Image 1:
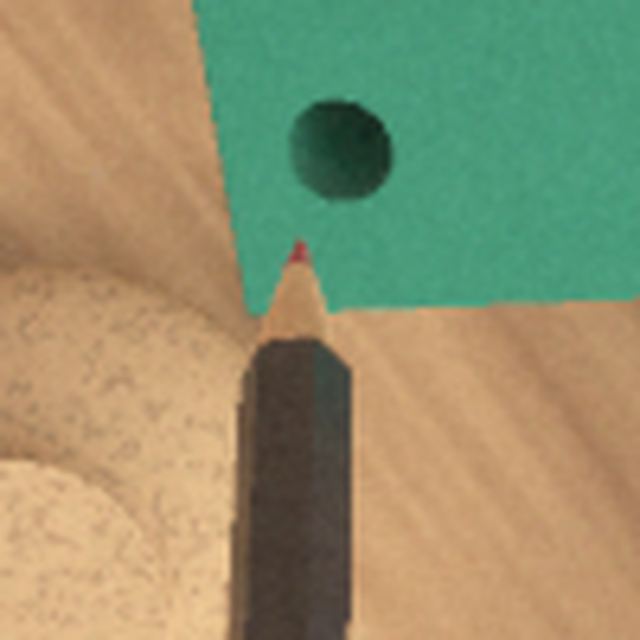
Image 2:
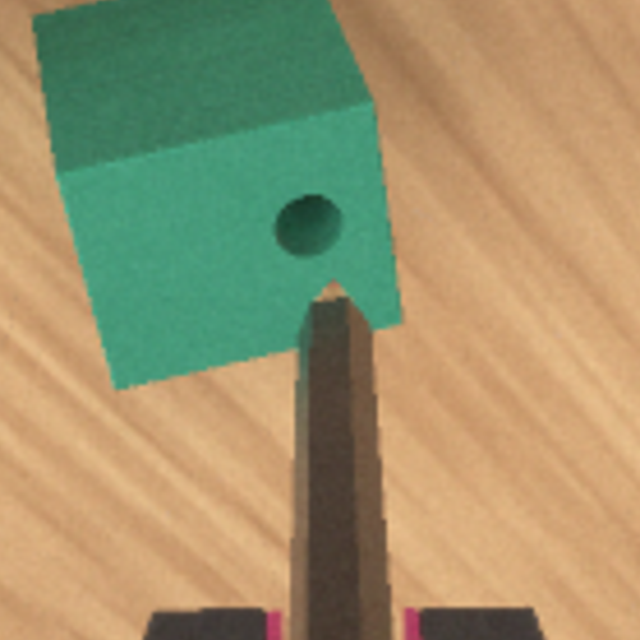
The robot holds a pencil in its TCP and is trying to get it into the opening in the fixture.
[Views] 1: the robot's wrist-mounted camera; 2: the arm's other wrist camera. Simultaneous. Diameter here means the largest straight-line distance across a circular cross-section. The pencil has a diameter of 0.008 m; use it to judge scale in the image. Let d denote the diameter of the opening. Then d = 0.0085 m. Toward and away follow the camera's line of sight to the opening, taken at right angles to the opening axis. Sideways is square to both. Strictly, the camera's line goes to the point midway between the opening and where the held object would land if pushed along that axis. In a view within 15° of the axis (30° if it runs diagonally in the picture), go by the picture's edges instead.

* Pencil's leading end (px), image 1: (299, 244)
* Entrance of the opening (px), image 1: (340, 151)
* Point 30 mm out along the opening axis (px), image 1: (255, 321)
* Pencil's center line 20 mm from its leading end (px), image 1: (294, 428)
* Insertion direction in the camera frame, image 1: [0.18, -0.56, 0.81]
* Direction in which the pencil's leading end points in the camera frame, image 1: [0.00, -0.74, 0.67]
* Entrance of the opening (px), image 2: (308, 226)
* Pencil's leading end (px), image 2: (333, 283)
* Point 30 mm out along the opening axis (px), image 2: (358, 369)
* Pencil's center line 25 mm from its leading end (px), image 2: (334, 366)
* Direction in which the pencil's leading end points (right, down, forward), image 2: [0.01, -0.48, 0.88]
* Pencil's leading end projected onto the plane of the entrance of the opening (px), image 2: (309, 217)
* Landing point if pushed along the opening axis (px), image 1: (338, 166)

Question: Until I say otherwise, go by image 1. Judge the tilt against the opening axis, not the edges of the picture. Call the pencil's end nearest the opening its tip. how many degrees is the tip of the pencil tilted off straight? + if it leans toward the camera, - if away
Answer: +8°

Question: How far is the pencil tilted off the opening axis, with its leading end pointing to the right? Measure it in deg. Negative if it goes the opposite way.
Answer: -15

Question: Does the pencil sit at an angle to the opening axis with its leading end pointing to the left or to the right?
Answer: Left

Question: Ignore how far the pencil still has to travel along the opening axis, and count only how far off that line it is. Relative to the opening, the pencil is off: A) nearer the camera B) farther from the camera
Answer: B

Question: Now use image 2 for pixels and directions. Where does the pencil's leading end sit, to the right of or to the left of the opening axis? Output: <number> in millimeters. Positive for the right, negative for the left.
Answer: +0.4
